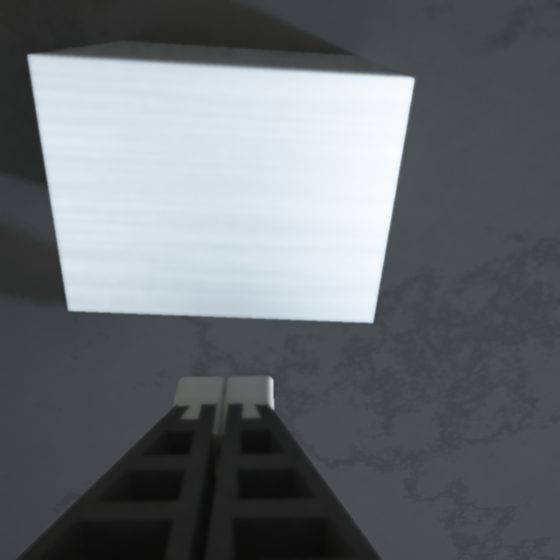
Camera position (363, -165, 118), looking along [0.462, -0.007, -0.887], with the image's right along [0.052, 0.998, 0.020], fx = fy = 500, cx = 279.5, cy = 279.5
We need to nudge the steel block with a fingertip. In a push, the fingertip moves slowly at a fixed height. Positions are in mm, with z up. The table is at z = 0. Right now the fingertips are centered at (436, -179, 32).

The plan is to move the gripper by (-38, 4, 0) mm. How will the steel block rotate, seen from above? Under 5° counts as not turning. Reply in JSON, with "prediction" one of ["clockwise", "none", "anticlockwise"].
{"prediction": "none"}

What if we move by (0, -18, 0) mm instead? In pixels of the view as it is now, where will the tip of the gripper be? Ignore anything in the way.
(145, 402)
